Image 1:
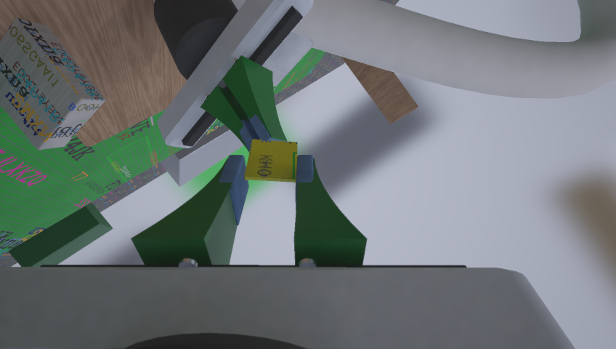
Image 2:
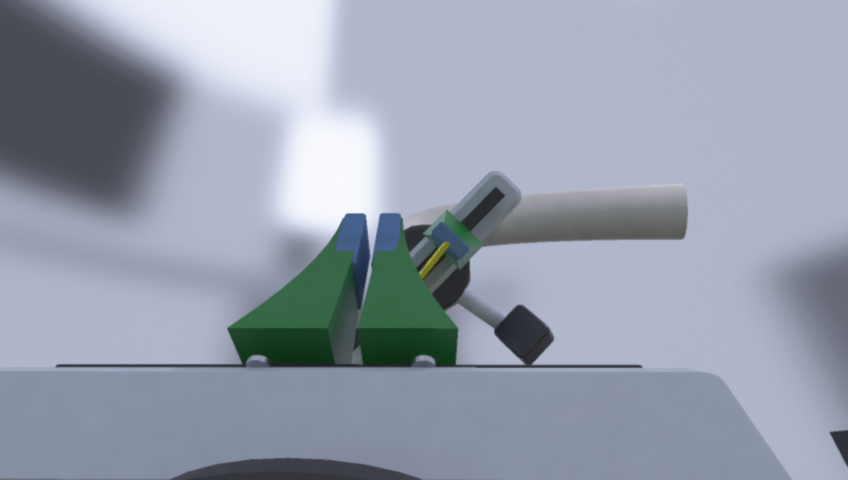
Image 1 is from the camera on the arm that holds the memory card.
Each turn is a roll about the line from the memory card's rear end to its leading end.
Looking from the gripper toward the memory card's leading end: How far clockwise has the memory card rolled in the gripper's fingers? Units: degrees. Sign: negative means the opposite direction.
6
